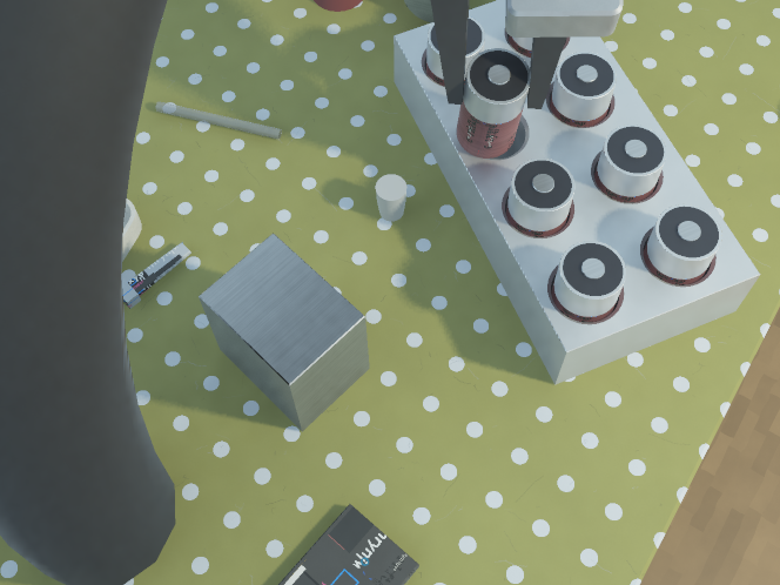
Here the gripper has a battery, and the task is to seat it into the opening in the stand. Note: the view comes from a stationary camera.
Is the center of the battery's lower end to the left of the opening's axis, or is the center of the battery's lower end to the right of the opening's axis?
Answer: left

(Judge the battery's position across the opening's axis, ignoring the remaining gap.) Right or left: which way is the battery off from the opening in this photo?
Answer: It's off to the left.

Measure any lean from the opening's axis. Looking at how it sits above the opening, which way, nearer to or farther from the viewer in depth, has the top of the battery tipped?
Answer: Toward the viewer

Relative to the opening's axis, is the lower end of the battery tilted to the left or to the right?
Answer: left

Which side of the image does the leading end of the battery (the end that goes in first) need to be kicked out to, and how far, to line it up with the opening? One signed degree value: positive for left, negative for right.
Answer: -3.1°

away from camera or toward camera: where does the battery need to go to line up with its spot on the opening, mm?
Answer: away from camera, 2.9 mm

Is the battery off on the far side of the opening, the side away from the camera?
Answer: No
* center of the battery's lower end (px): (485,132)
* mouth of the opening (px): (494,131)
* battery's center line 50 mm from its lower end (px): (496,86)
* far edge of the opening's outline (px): (497,106)
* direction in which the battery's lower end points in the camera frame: [0.01, 0.37, 0.93]
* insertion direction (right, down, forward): [0.04, 0.48, 0.88]
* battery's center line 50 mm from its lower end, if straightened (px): (492,77)
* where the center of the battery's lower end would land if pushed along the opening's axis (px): (485,134)
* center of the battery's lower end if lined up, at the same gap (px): (494,129)
